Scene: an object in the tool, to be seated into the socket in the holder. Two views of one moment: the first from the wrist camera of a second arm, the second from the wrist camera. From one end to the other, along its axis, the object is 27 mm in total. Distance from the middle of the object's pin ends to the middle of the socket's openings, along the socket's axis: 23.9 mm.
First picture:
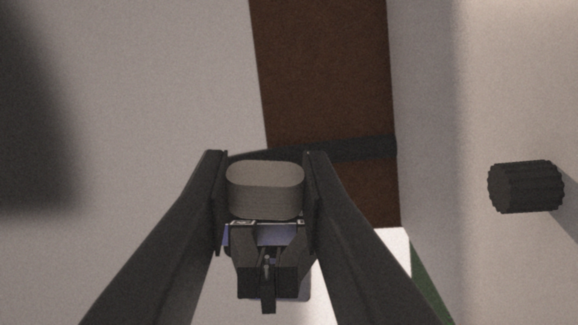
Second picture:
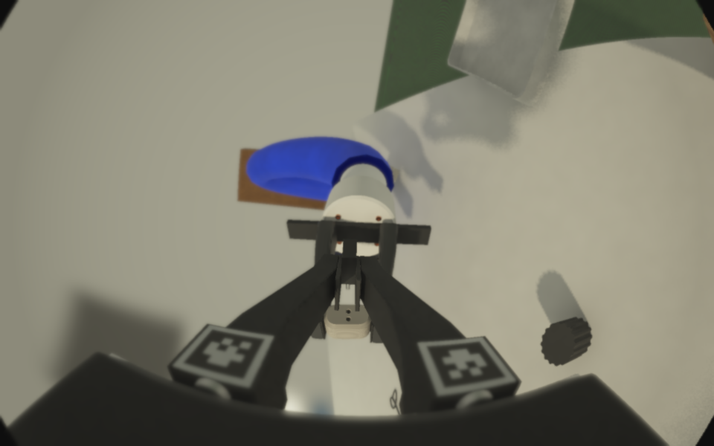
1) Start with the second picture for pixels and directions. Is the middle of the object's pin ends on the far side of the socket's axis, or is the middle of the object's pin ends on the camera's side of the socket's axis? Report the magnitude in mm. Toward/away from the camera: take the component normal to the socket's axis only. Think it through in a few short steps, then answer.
The second picture: tip at [348, 284], socket at [348, 315]
The first picture: tip at [266, 261], socket at [266, 207]
Let g be the gap along the axis, d the offset away from the second picture's camera, and s the offset to the right in the second picture
s ≈ 0.6 mm
In the second picture it looks 15.7 mm out along the axis: 0.49 g + 0.87 d = 15.7
In the first picture it looks 21.5 mm out along the axis: 0.78 g + 0.62 d + 0.08 s = 21.5
Solving: g = 23.8 mm, d = 4.6 mm
Answer: 4.6 mm to the far side

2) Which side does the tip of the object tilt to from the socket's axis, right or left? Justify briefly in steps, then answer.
Tip at [348, 284]
20 mm back along its center line: [349, 258]
If it were straight, that would be at [347, 257]
The difference has a component of 2.1 px right
At about 2.25 px/mm, that's 2.1 / 2.25 = 0.9 mm
Its tail end leans asin(0.9 / 20) = 3° that way, so its tip points left
Answer: left
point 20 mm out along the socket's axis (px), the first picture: [266, 246]
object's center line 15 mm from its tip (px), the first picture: [268, 285]
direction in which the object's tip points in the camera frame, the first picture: [-0.01, -0.85, -0.53]
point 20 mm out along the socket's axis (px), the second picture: [347, 295]
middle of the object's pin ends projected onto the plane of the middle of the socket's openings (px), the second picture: [349, 308]
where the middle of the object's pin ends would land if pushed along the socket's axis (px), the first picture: [266, 215]
